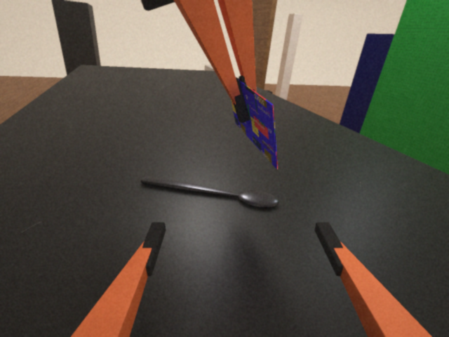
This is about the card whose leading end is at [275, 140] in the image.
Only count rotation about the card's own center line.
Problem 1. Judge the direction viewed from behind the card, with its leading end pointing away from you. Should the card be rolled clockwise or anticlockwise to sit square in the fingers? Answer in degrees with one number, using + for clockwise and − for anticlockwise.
3
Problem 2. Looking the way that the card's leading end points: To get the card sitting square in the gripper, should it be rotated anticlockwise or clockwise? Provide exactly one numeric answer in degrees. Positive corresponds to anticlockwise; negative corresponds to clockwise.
-3
